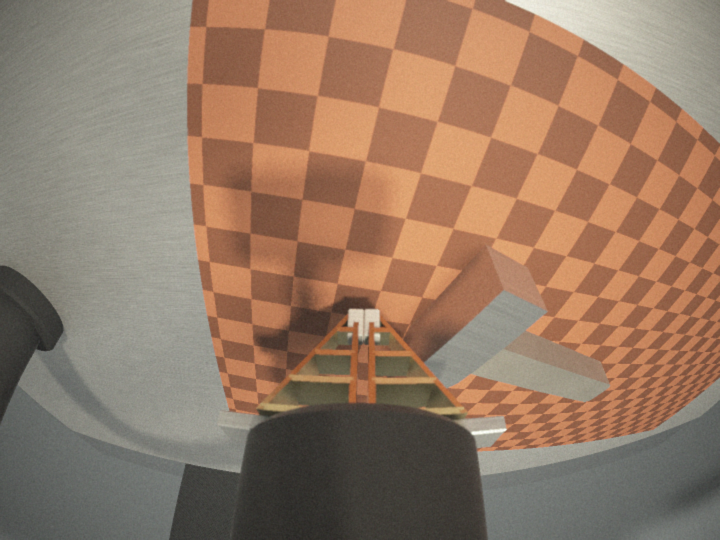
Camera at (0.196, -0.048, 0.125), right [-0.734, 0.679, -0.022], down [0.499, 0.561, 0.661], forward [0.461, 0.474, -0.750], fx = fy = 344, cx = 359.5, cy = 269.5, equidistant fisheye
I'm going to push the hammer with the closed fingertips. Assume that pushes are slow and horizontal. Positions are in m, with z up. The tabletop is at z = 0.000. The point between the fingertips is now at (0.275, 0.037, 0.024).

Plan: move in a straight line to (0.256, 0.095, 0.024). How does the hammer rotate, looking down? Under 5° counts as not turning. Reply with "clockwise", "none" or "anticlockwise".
none

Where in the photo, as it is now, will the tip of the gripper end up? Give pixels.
(465, 352)

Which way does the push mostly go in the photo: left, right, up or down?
right

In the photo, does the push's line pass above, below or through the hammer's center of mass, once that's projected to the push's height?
Through it
